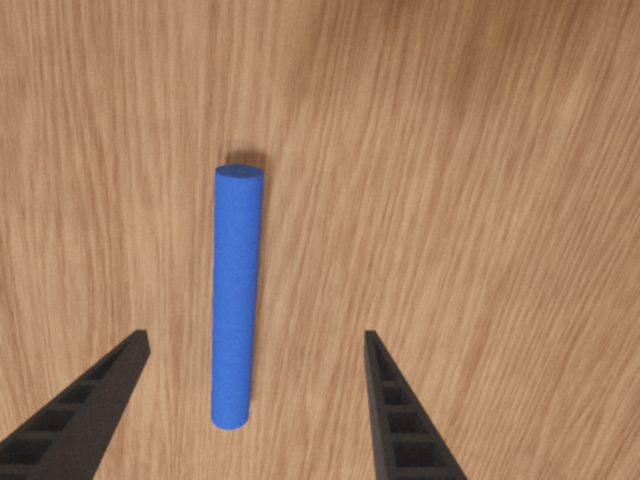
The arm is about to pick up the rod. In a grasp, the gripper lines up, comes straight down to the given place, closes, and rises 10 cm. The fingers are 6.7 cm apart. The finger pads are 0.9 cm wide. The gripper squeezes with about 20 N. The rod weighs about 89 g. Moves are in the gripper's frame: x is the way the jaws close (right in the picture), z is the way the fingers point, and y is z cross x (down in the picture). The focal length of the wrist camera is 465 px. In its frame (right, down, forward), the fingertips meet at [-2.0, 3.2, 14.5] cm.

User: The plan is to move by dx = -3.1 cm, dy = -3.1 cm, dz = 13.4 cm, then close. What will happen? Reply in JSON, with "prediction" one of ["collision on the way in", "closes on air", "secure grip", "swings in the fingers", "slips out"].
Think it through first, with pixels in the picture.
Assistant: Open fingertips: [168, 145] and [290, 145]
Their height above the table: 0.8 cm
Way in: clear.
Between the pads: nothing. They close 0.7 cm to the side of it.
Answer: {"prediction": "closes on air"}
